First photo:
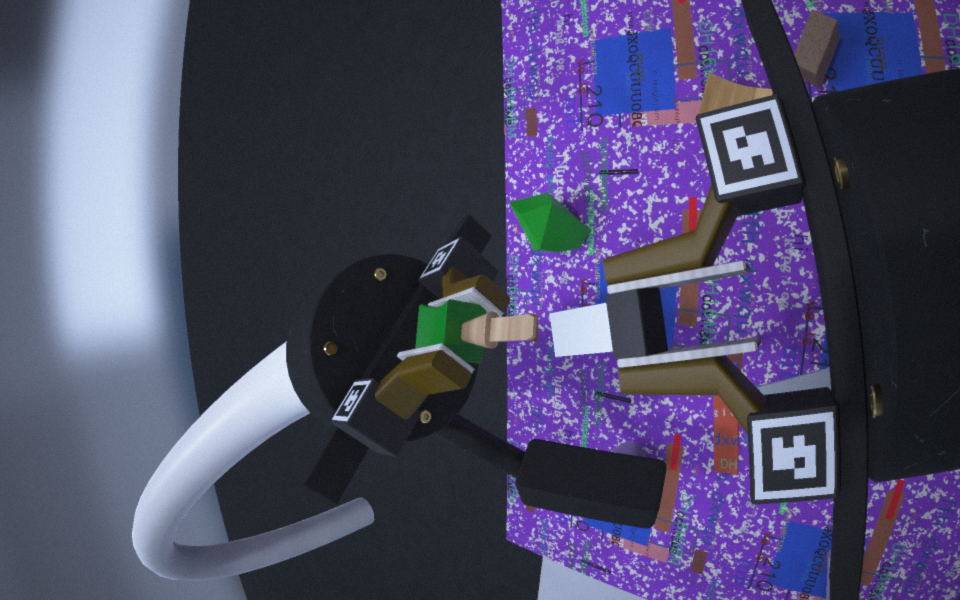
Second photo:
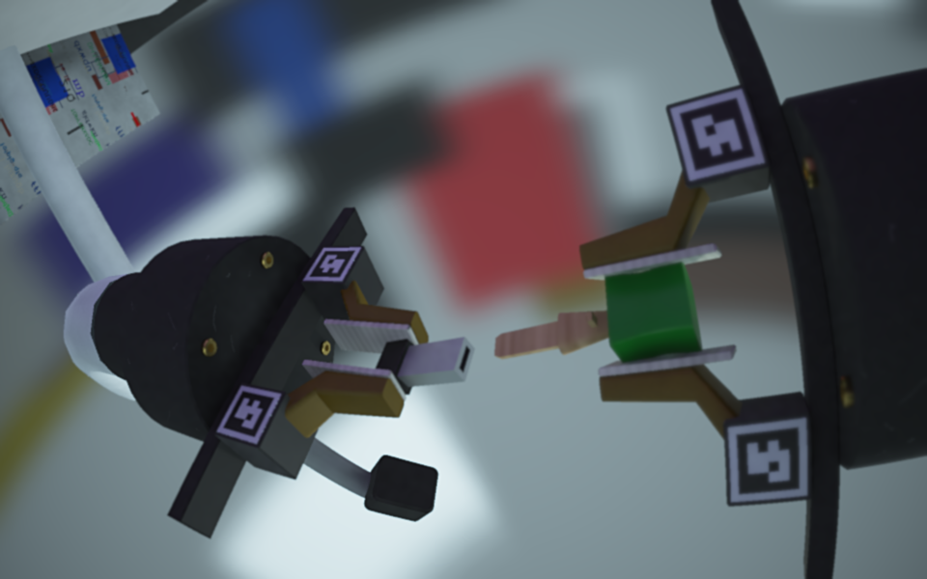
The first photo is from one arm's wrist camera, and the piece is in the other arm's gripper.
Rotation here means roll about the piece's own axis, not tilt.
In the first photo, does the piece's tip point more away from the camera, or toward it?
Toward
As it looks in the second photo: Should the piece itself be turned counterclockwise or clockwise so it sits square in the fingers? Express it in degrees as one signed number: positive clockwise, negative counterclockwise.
-29
